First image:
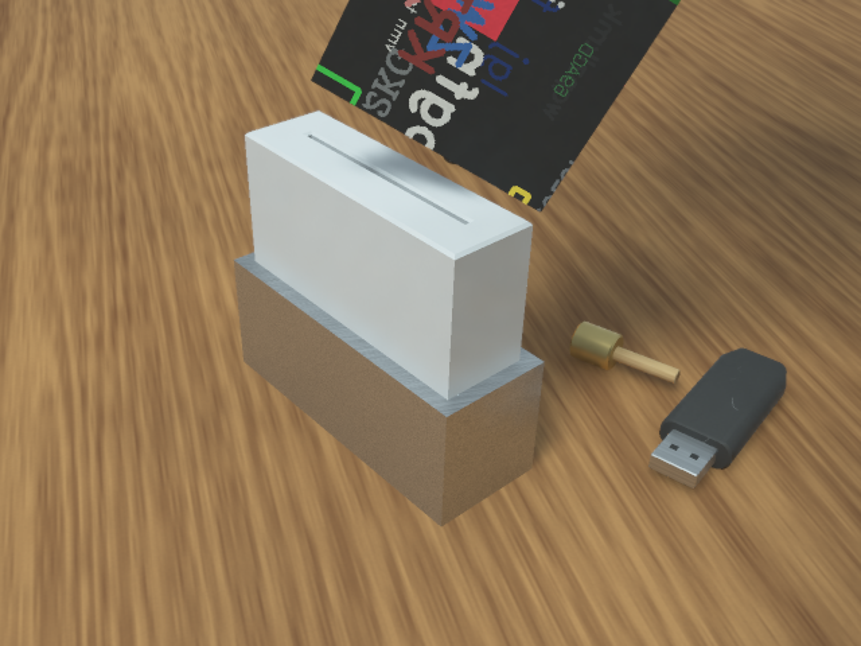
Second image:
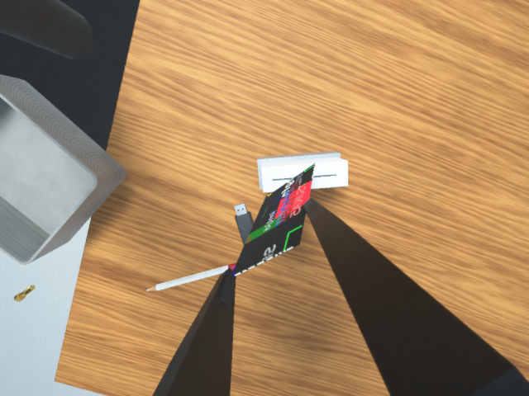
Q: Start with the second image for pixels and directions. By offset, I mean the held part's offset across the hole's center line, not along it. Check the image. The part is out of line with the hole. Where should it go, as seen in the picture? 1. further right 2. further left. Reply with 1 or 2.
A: 1
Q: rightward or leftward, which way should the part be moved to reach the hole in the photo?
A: rightward
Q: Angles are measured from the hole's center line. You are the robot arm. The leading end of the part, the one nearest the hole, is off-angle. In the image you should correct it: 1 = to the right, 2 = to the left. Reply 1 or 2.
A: 2
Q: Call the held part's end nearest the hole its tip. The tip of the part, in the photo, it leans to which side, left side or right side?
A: right
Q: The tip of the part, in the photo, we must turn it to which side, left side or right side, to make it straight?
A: left
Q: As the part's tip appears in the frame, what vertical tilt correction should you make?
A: Tip tilted down
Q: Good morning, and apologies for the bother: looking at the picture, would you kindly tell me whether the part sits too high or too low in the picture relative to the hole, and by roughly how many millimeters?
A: Too low, by 1 mm
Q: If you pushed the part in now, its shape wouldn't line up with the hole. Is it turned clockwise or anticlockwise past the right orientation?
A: It's turned anticlockwise past it.
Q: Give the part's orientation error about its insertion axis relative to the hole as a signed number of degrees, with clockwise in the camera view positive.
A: -38°
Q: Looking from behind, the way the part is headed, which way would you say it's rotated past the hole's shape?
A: Counterclockwise.
